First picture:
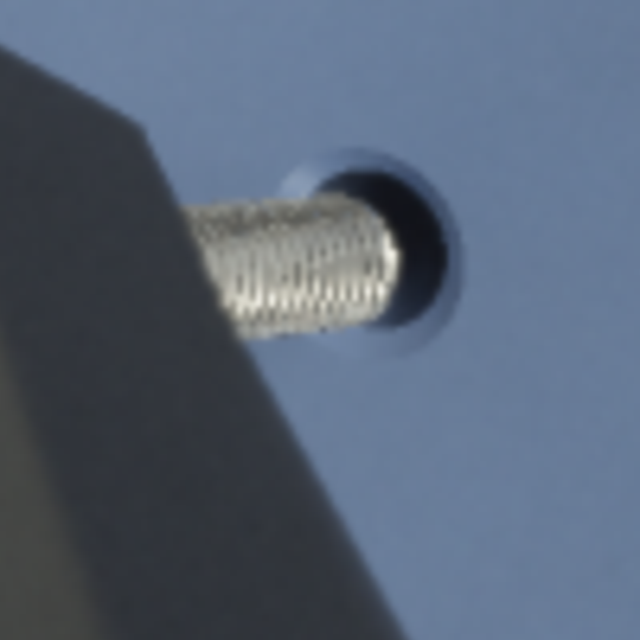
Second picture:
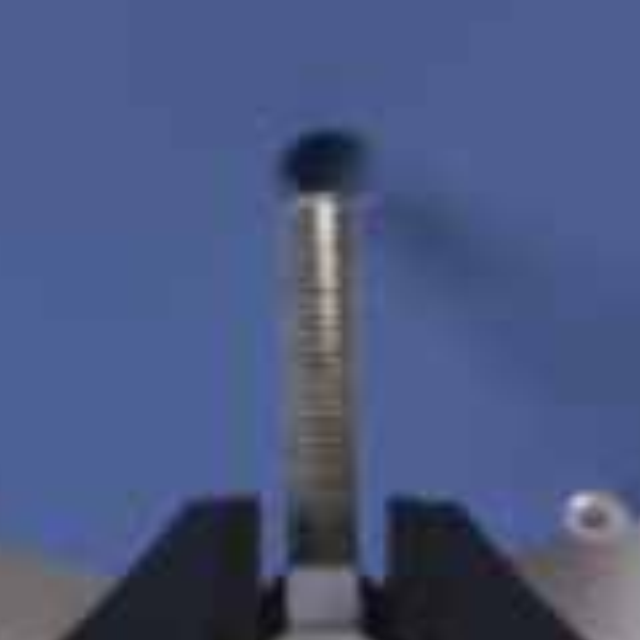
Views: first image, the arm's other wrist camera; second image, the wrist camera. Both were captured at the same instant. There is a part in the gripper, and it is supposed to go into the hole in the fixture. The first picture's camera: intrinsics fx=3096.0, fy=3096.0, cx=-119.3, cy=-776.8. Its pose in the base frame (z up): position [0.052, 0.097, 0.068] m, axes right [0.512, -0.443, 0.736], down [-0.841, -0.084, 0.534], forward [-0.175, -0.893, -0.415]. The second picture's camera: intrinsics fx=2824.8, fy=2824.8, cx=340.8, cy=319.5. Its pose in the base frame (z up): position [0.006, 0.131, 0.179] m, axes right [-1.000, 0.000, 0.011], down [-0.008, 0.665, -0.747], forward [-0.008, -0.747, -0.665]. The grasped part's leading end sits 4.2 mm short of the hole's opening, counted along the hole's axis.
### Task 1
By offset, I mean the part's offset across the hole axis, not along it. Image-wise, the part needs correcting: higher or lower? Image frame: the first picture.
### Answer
Lower

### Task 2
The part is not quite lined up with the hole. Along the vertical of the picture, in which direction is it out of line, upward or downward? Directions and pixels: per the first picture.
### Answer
Upward

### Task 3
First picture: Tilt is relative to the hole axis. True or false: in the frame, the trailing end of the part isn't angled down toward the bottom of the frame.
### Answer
True

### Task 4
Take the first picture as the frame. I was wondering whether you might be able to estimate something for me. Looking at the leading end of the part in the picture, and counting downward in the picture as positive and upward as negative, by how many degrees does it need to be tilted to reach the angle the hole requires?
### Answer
-7.9°

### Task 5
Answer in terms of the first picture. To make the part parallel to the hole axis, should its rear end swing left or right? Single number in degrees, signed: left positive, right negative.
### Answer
-12.6

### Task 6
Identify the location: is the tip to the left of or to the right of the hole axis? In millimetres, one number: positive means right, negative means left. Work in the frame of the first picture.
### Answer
0.6

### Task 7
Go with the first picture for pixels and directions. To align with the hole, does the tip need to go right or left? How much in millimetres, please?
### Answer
0.6 mm left

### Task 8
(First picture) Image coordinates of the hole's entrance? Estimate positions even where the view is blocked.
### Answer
(363, 254)

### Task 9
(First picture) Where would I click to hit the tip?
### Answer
(344, 261)

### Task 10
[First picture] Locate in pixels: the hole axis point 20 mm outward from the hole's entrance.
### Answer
(188, 377)

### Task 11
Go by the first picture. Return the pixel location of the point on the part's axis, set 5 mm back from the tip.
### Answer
(277, 266)

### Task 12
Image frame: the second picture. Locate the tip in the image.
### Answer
(320, 212)

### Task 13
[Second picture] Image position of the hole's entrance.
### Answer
(332, 176)

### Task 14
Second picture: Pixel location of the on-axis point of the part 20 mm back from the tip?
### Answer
(321, 458)

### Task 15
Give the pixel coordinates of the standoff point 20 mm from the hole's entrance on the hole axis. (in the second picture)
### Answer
(331, 366)

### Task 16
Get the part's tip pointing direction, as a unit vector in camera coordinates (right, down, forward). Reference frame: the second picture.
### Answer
[-0.01, -0.83, 0.55]

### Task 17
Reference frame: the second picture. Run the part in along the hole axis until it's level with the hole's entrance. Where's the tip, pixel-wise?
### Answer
(320, 175)

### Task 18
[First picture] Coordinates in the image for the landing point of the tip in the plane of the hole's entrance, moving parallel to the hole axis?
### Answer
(376, 239)

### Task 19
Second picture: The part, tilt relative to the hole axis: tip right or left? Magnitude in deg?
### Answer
0.6° left

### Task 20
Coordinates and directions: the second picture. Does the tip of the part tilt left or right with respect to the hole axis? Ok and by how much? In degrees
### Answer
0.6° left
